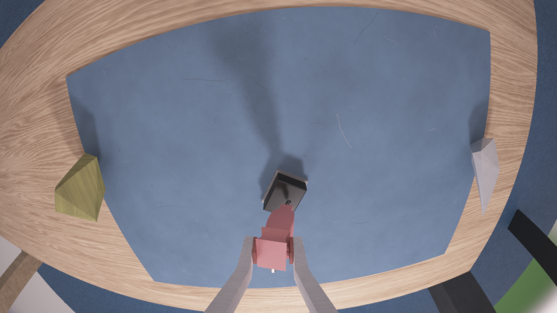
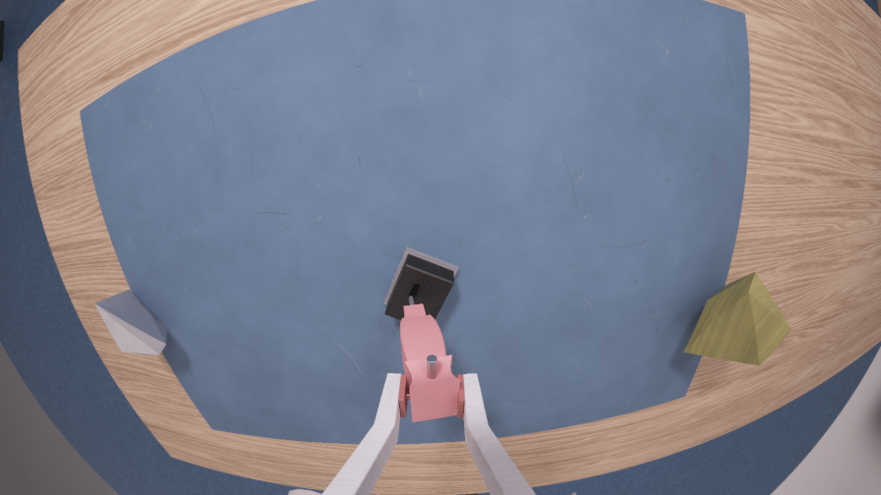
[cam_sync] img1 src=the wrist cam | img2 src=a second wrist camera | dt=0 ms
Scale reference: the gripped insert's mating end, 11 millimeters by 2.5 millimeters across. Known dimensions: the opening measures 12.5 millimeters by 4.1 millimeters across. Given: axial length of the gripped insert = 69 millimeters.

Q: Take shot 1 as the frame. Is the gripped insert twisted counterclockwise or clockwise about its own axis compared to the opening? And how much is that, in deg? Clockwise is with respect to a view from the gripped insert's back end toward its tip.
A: 23 degrees counterclockwise
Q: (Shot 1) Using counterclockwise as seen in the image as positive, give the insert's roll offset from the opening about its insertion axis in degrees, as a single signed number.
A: 23
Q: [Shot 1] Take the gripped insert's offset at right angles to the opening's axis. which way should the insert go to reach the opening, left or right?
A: left
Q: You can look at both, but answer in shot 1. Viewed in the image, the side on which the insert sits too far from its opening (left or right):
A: Right
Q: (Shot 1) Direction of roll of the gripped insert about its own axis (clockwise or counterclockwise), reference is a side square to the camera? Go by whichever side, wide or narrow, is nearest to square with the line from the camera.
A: counterclockwise
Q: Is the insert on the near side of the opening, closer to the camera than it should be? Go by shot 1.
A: Yes
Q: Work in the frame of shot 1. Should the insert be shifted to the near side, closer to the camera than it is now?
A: No
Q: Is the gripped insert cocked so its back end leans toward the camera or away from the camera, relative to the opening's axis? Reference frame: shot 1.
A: toward
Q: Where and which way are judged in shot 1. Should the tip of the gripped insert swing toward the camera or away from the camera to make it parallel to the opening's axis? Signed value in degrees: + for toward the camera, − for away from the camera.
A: 7
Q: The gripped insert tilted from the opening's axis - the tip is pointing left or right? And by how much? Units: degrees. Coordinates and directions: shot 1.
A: 11 degrees right
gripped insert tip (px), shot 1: [288, 205]
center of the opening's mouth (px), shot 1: [286, 205]
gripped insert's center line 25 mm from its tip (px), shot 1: [283, 220]
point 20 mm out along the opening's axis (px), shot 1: [287, 218]
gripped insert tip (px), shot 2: [411, 303]
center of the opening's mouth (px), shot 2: [413, 292]
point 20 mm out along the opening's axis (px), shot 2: [411, 312]
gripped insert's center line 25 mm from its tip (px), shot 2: [418, 333]
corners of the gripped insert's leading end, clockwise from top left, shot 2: [408, 296], [412, 295], [413, 309], [409, 310]
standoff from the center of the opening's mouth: 5.6 mm
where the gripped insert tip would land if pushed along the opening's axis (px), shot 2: [411, 297]
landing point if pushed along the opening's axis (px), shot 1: [288, 201]
